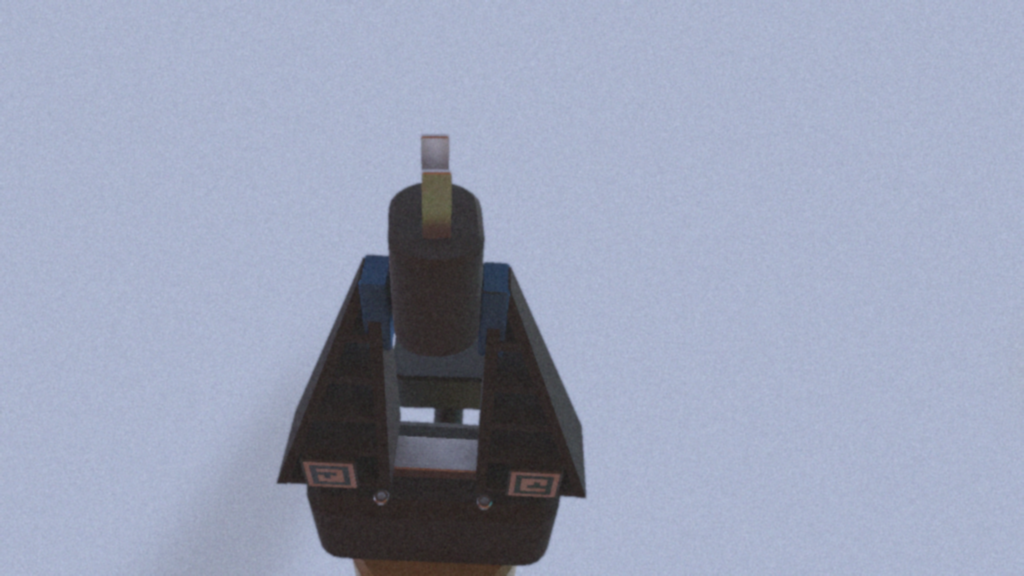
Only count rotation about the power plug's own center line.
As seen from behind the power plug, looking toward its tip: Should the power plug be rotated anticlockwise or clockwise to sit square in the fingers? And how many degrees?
6 degrees anticlockwise

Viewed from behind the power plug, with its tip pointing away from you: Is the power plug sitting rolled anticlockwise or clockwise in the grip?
clockwise

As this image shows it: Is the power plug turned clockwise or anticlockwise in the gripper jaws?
anticlockwise
